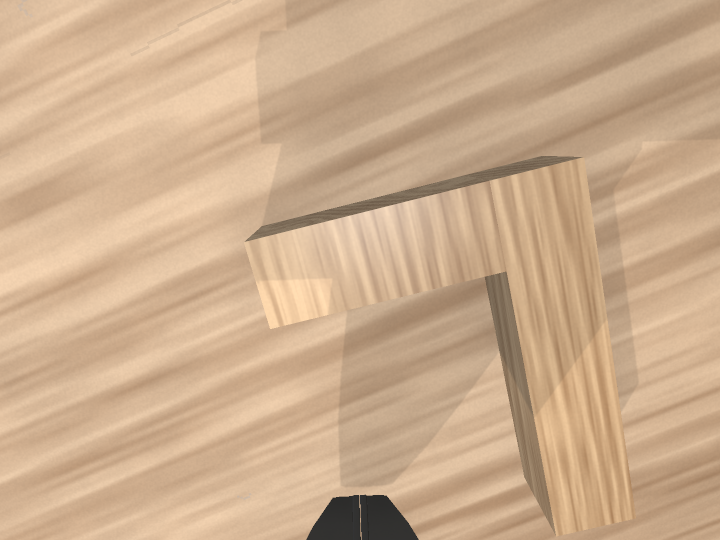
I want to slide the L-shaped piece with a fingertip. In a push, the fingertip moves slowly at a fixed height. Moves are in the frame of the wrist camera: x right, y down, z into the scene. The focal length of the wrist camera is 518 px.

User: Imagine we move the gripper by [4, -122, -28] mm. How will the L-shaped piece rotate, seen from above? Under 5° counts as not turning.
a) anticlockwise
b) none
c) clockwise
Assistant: c
